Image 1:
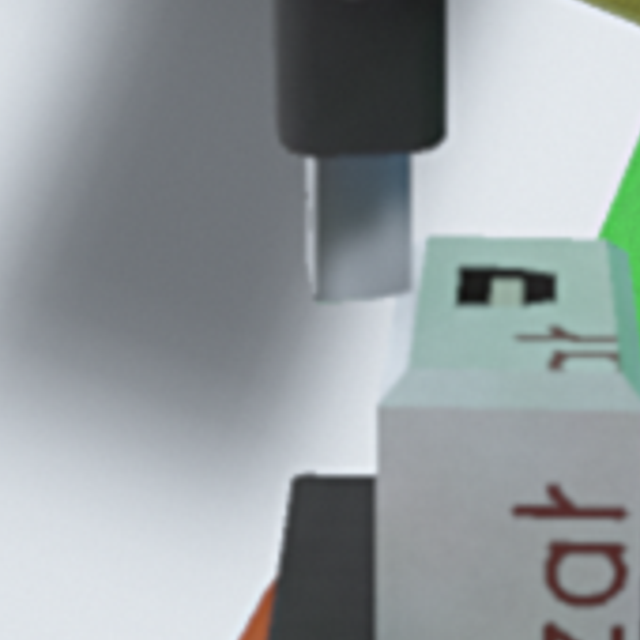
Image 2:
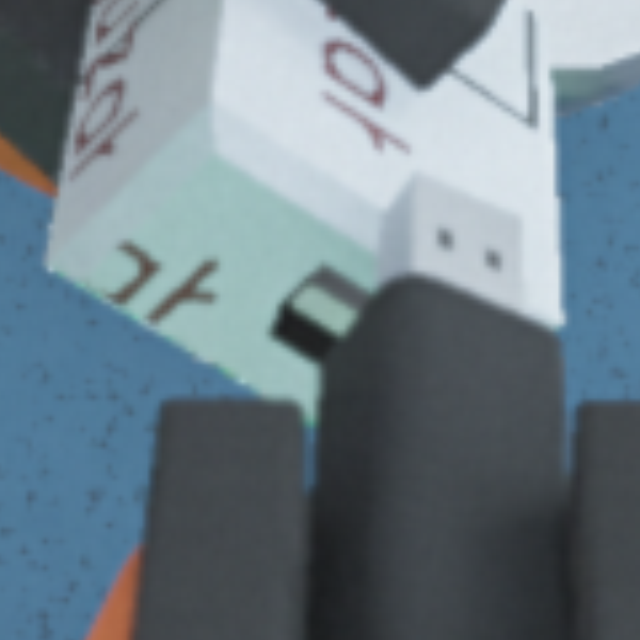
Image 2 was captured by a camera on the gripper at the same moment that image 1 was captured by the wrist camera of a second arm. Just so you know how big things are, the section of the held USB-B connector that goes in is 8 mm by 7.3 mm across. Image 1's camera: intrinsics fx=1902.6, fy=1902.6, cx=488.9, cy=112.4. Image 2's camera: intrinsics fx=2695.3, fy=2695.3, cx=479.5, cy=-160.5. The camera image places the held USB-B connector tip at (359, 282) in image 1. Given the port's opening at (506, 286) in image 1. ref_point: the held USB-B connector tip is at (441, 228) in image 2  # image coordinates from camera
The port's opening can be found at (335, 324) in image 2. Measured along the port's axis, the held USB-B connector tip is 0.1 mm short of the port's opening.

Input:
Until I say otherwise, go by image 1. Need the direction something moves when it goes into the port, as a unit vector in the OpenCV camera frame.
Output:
[-0.01, 0.96, 0.29]
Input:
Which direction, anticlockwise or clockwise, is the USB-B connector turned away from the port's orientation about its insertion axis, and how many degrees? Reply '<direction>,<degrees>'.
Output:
anticlockwise,10
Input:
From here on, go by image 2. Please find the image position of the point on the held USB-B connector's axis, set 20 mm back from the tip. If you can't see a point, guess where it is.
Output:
(439, 451)
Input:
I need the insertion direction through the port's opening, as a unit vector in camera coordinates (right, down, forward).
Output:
[-0.01, -0.54, 0.84]
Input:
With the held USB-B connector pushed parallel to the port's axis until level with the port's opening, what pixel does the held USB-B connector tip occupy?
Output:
(441, 226)
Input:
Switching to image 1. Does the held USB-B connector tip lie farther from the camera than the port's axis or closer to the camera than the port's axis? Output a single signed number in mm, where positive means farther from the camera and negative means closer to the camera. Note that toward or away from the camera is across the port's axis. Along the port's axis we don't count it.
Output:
0.3
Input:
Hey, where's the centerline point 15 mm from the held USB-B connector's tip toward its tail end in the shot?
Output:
(358, 92)
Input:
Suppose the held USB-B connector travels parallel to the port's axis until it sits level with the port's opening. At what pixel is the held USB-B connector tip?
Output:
(359, 284)
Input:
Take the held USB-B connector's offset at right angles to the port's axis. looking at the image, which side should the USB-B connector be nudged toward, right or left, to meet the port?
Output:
right
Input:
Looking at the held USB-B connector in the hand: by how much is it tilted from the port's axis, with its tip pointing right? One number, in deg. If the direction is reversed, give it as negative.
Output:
0
